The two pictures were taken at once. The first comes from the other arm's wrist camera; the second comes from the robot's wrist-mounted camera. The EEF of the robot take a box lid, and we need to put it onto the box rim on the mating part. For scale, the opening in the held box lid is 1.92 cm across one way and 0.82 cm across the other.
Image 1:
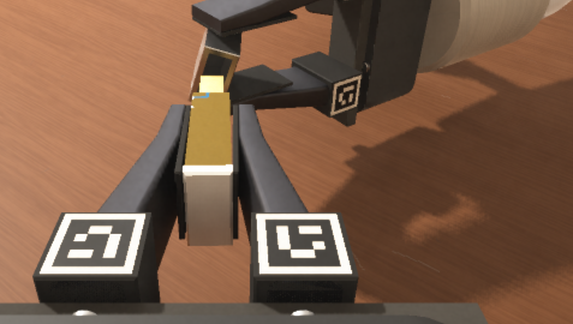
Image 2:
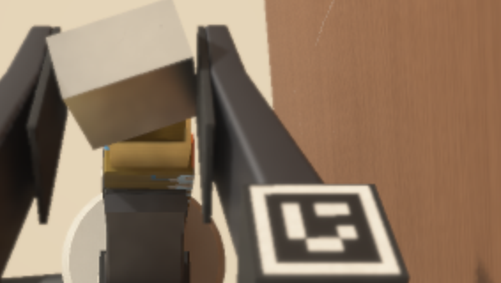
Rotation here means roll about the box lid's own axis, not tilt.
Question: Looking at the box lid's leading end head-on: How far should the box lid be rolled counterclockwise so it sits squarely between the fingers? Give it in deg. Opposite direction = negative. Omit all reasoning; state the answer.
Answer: 17.1

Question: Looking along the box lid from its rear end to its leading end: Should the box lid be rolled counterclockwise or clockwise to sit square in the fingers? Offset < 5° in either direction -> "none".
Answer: Clockwise
